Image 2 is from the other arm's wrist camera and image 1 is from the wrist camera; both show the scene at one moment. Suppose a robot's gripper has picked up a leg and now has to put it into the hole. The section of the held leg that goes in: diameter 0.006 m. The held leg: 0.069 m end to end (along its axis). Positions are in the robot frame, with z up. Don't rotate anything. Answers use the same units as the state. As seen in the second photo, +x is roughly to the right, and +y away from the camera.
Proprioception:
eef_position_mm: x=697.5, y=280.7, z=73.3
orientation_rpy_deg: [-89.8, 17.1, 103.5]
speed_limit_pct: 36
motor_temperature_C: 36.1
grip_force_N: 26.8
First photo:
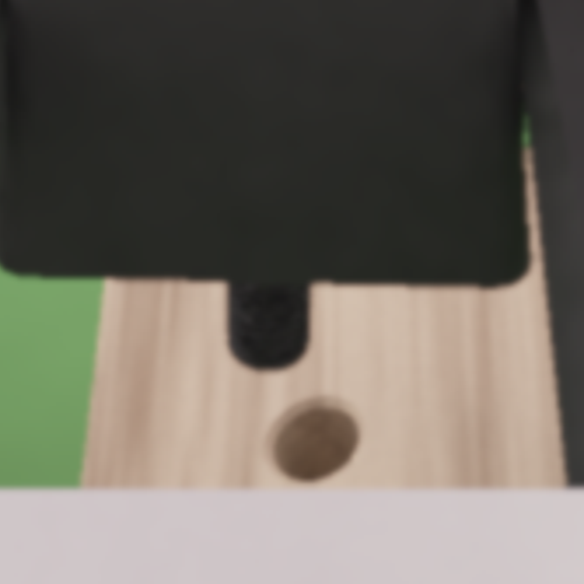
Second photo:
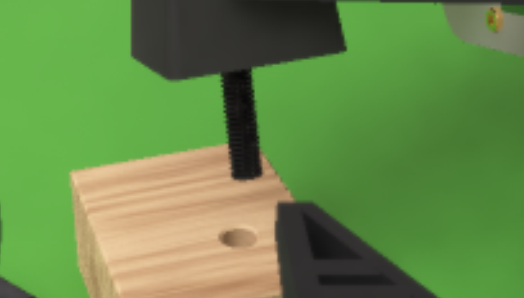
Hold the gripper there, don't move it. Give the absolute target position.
x=697.5, y=280.7, z=73.3
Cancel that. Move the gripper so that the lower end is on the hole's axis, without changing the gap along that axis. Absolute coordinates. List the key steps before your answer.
Now at x=697.5, y=280.7, z=73.3
Move by x=-1.6, y=-0.8, z=0.0
x: 697.5 - 1.6 = 695.9
y: 280.7 - 0.8 = 279.9
z: 73.3 + 0.0 = 73.3
Answer: x=695.9, y=279.9, z=73.3
